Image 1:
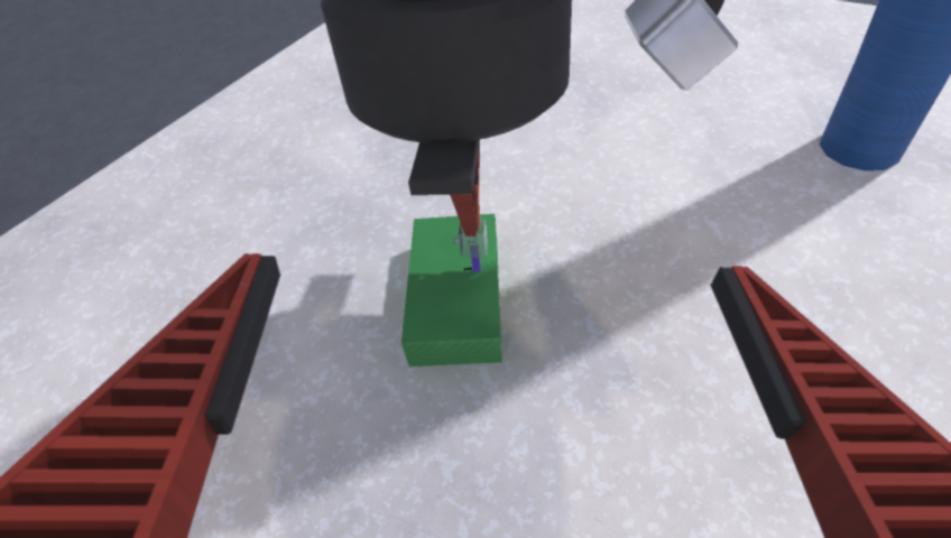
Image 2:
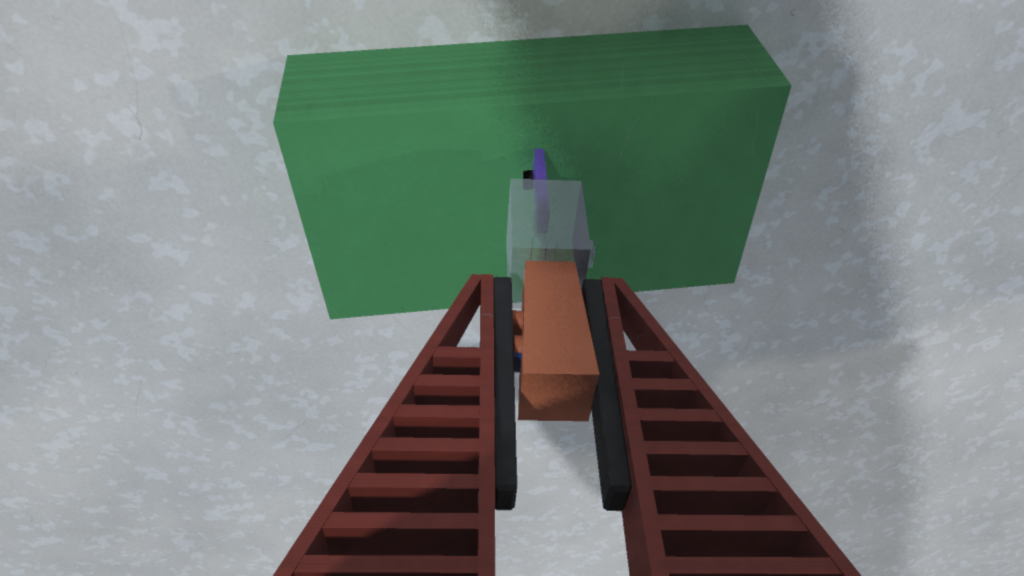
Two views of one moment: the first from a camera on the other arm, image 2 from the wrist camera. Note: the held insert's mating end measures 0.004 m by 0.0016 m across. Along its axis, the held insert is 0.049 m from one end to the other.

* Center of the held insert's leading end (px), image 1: (476, 270)
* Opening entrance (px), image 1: (467, 268)
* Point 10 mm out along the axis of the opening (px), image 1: (466, 255)
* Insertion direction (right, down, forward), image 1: [0.09, 0.65, 0.75]
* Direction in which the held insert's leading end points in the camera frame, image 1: [0.08, 0.72, 0.69]
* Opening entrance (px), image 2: (528, 180)
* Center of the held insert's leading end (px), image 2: (538, 158)
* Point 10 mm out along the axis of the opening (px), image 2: (535, 217)
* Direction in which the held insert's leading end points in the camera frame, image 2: [-0.02, -0.72, 0.70]
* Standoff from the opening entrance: 0 mm
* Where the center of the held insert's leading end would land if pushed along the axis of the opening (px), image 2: (538, 157)
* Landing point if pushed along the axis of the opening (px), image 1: (476, 270)
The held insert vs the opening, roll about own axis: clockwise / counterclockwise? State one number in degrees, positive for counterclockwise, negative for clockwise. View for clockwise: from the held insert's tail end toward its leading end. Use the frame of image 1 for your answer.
-4
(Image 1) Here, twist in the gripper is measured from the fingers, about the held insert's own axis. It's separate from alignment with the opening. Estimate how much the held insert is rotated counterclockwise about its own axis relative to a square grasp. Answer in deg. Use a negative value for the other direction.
0
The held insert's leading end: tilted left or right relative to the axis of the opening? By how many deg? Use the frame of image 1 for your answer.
Left, 1°
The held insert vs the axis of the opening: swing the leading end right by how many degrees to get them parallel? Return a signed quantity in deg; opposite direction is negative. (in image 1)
1
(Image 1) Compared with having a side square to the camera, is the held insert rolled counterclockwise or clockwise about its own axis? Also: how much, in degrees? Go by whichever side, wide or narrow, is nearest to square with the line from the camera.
Can't tell exactly from this view: somewhere between 21° clockwise and 24° counterclockwise. A closer look or another angle would help.
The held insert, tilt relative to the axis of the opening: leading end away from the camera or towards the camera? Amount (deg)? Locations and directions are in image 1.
Towards, 5°
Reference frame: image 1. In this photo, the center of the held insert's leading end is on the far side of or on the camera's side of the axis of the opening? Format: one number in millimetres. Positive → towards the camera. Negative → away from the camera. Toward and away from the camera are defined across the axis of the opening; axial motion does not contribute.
2
